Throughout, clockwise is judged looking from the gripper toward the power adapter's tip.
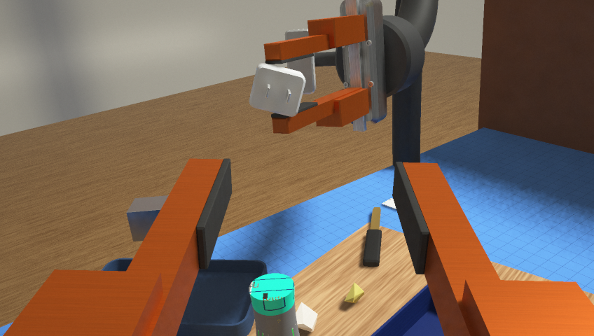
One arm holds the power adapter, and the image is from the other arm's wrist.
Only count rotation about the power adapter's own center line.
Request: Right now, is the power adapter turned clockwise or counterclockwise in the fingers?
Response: counterclockwise
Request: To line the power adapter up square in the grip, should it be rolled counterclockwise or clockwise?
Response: clockwise
